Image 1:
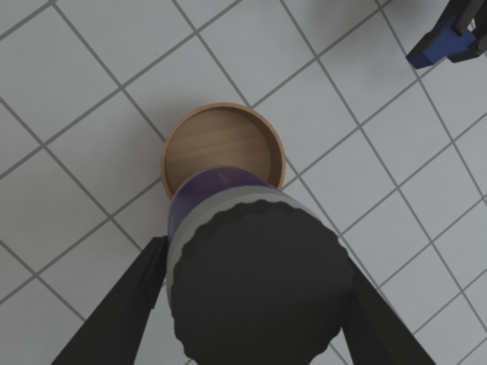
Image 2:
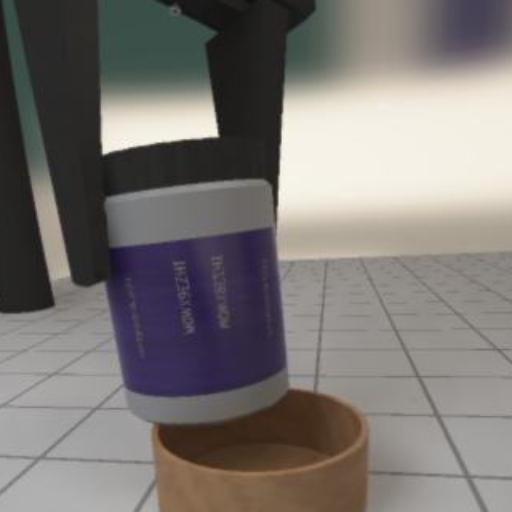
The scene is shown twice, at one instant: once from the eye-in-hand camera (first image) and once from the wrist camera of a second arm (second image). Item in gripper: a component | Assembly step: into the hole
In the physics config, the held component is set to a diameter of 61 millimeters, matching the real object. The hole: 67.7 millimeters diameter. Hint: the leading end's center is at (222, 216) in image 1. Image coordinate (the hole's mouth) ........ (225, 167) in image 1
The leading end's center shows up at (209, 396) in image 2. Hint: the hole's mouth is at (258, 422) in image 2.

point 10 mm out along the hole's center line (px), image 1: (228, 168)
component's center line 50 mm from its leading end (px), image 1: (242, 252)
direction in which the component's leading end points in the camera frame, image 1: [-0.23, -0.19, 0.95]
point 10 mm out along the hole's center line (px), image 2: (257, 394)
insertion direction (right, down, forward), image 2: [0.06, 0.95, 0.30]
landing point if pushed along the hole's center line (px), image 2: (209, 401)
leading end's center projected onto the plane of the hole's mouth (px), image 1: (222, 216)
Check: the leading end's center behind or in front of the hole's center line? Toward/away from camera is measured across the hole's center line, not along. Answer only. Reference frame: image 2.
behind
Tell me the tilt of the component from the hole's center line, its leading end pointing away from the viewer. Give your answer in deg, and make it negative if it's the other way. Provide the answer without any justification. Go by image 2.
-1.0
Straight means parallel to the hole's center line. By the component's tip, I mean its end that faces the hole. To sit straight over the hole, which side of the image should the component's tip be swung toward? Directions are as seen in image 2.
Left
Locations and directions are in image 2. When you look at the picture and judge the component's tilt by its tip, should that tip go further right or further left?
The tip should go further left.
